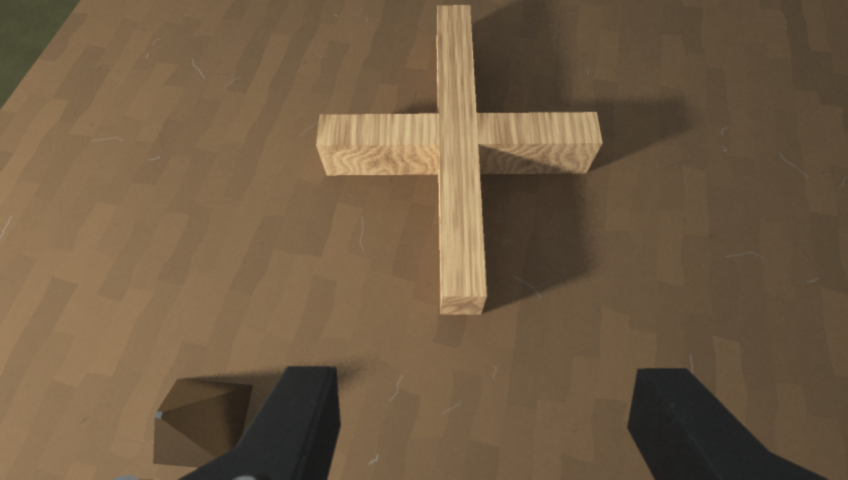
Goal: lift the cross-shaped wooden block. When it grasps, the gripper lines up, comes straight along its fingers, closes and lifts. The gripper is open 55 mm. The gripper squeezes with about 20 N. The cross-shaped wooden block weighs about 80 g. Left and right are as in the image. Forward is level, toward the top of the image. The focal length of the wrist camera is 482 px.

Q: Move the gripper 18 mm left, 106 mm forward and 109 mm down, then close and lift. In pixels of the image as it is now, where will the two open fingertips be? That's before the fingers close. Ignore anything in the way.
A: (356, 197) and (469, 198)

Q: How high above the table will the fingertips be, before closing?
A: 9 mm

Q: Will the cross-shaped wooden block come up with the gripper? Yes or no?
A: No
